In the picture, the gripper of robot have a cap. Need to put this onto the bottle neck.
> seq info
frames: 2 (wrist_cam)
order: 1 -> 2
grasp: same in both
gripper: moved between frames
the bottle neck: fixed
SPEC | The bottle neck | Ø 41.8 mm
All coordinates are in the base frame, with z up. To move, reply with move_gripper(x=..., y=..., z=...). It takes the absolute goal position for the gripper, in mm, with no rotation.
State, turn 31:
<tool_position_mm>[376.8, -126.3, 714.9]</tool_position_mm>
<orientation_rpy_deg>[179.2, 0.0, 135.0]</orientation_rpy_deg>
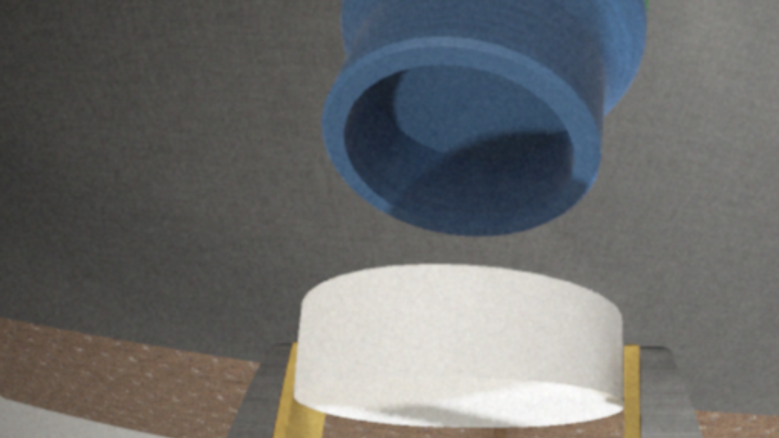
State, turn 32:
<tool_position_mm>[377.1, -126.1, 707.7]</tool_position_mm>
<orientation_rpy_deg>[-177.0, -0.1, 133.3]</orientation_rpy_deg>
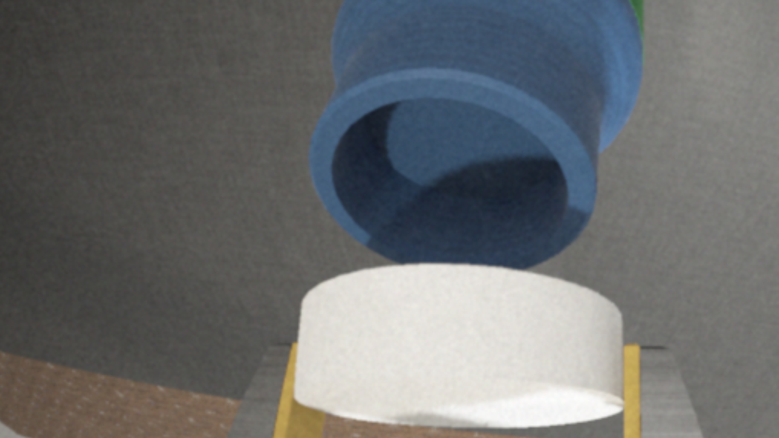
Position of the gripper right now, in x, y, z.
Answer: [377.1, -126.1, 707.7]

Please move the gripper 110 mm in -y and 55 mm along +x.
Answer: move_gripper(x=432.1, y=-236.1, z=707.7)
